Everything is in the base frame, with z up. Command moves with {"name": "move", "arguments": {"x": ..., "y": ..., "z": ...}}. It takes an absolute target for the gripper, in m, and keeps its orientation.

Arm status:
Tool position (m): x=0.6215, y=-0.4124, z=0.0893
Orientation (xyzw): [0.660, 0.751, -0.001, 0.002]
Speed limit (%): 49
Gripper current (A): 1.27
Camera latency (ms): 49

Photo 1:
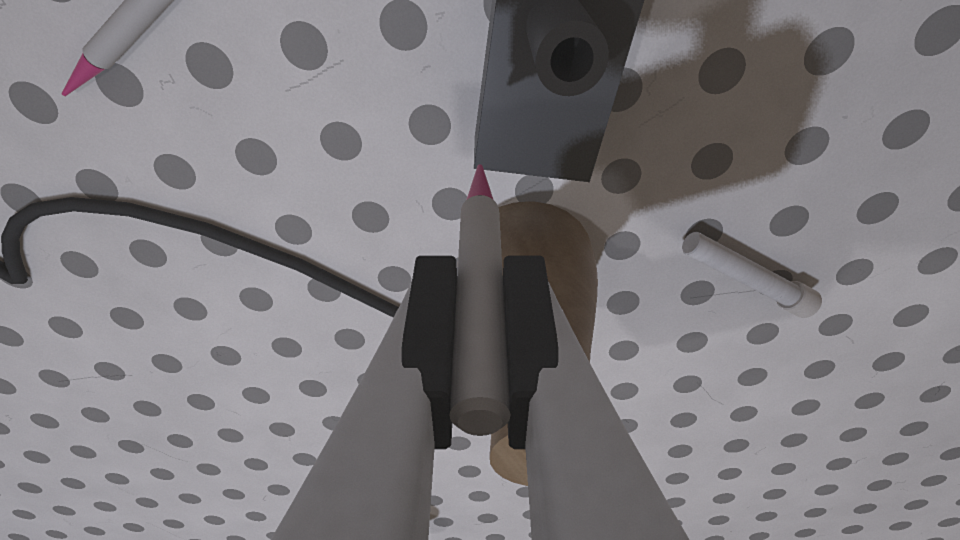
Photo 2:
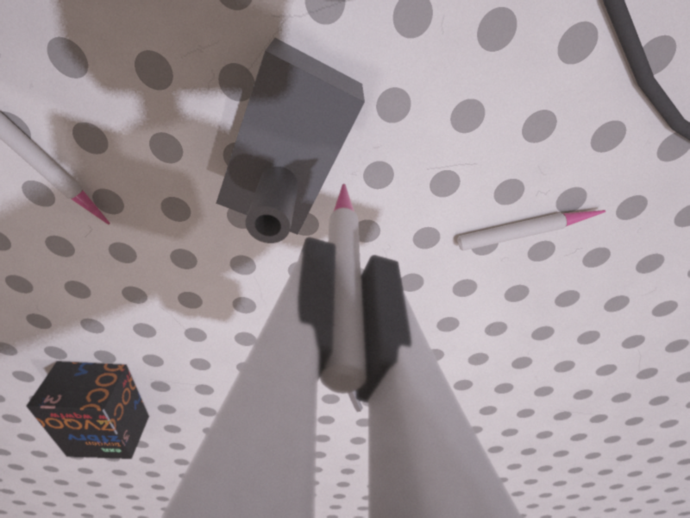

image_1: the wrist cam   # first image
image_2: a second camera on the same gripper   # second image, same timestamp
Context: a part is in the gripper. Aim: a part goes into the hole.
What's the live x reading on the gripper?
0.6215 m
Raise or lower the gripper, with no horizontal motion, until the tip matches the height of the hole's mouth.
{"name": "move", "arguments": {"x": 0.6215, "y": -0.4124, "z": 0.0875}}
